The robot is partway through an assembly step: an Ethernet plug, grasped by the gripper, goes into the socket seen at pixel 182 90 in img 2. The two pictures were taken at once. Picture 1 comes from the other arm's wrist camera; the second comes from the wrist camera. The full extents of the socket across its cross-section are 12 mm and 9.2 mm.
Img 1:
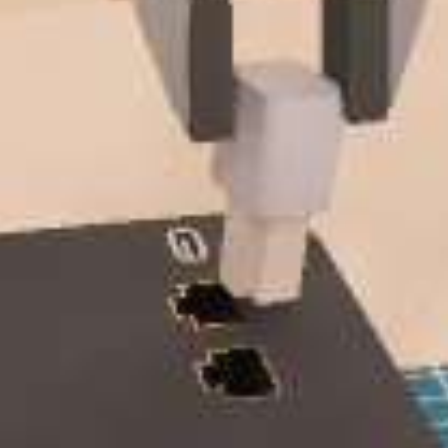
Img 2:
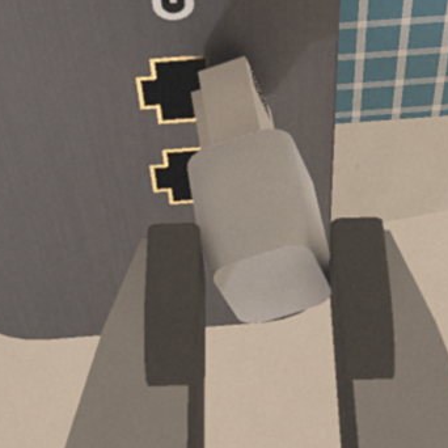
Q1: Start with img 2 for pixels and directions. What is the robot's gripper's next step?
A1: Tilt the Ethernet plug's back end 4° to the left, pivoting on its tip. Turn it 16° clockwise, as seen from its back end. Shift the Ethernet plug 7 mm to the left and 1 mm further from the camera. Then guide it straight in.

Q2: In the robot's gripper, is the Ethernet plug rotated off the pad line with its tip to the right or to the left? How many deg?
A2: Left, 8°
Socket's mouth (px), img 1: (213, 304)
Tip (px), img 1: (258, 284)
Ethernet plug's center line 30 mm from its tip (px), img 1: (282, 95)
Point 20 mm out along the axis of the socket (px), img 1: (215, 181)
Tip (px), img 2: (234, 90)
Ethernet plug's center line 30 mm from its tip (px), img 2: (270, 268)
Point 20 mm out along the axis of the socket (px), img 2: (188, 203)
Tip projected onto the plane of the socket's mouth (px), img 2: (233, 80)
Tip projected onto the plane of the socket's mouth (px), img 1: (258, 295)
